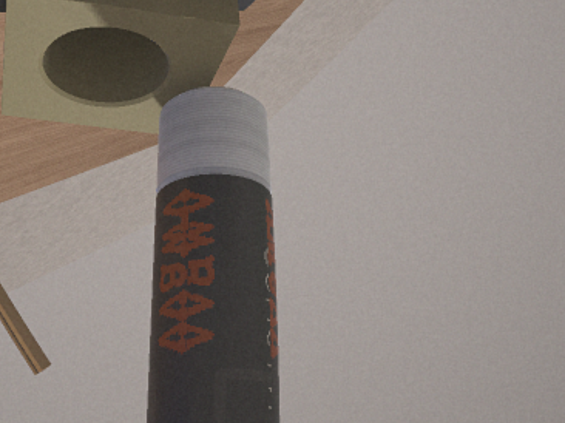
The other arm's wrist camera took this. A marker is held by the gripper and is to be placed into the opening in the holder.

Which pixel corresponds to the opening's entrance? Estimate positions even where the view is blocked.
(105, 70)

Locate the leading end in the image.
(213, 113)

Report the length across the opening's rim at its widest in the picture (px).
126 px

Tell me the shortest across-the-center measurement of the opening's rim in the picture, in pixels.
75 px

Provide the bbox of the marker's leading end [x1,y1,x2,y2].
[167, 86, 259, 137]

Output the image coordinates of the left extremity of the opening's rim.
(42, 70)

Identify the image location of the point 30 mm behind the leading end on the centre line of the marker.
(214, 326)

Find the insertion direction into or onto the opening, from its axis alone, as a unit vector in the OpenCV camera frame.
[0.00, -0.83, 0.56]

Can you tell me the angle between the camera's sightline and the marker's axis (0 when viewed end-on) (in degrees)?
57°

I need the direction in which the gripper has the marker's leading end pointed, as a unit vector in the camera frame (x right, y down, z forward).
[0.03, -0.82, 0.57]

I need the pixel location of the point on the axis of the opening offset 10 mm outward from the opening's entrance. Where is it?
(101, 136)

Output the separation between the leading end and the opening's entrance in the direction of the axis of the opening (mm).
2 mm

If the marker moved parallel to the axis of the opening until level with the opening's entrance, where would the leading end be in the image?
(212, 101)

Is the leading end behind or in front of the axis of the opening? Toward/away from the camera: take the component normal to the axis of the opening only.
Behind

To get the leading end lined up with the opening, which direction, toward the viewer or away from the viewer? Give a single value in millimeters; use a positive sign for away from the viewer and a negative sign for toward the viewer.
-7

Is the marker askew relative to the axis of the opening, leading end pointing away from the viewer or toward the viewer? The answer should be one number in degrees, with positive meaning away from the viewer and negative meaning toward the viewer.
1

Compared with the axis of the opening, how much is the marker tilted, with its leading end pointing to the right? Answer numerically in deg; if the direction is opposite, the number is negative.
2

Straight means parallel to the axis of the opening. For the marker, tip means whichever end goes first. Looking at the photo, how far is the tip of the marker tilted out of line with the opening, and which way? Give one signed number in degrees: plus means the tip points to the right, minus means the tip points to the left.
2°

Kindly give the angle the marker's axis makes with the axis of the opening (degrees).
2°
